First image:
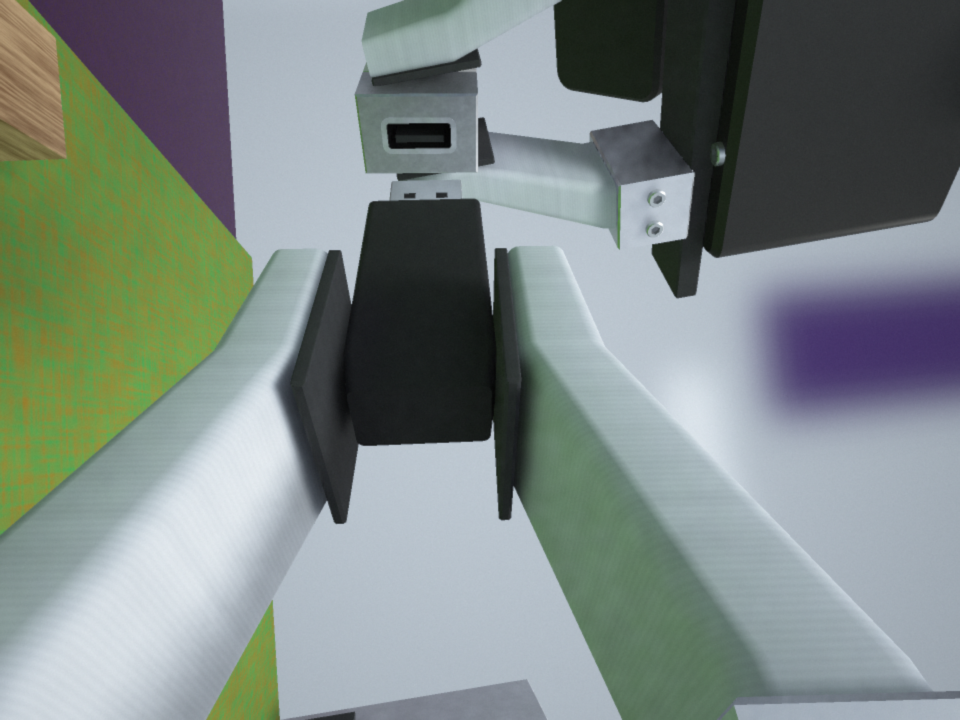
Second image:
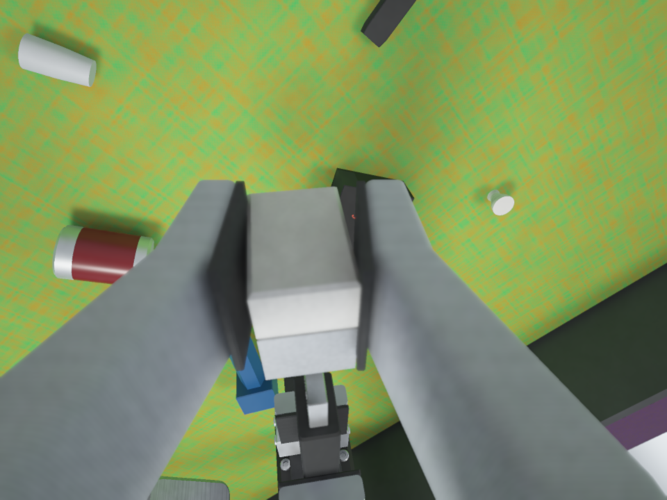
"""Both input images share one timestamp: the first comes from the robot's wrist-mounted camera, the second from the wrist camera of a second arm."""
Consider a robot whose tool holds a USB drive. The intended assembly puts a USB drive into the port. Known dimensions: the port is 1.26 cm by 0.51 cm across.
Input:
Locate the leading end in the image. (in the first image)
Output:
(427, 191)

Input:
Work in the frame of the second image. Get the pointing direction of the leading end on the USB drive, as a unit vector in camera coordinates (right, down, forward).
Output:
[0.01, -0.72, -0.69]

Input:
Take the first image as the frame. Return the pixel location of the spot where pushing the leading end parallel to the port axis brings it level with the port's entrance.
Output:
(431, 142)

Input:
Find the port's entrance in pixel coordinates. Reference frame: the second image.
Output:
(304, 320)

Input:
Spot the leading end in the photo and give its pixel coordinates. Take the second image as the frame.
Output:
(314, 379)

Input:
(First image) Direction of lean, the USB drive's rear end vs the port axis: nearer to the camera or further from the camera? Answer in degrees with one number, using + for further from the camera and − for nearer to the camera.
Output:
0

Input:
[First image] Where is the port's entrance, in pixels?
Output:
(419, 136)

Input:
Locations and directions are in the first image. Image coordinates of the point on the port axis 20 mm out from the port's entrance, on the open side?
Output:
(413, 182)

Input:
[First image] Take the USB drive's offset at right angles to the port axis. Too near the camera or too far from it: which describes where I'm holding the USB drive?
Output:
Too far from it.

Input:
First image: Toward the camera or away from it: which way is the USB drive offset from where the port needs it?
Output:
Away

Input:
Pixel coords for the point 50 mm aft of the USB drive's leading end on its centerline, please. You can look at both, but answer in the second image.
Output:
(318, 458)

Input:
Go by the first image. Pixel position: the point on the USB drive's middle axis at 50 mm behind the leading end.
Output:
(422, 402)

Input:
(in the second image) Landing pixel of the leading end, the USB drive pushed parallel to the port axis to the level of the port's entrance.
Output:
(312, 329)

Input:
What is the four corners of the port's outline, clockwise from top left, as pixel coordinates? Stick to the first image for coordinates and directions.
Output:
(386, 123), (450, 122), (451, 148), (388, 148)

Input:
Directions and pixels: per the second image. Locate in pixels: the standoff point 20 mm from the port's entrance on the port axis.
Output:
(308, 369)

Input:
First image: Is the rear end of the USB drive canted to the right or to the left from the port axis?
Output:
Right

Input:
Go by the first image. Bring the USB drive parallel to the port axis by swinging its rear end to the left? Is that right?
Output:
Yes

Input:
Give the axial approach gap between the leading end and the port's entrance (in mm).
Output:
21 mm

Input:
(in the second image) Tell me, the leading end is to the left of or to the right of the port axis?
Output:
Right

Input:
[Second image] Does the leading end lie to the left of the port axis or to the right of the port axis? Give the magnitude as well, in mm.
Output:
Right, 1 mm

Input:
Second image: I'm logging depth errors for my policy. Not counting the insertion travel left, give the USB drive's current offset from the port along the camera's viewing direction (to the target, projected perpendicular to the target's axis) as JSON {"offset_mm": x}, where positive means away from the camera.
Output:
{"offset_mm": -2}

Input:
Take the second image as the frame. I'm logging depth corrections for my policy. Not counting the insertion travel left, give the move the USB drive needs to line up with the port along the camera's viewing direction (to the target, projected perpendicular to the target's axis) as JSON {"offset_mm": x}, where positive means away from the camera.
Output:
{"offset_mm": 2}
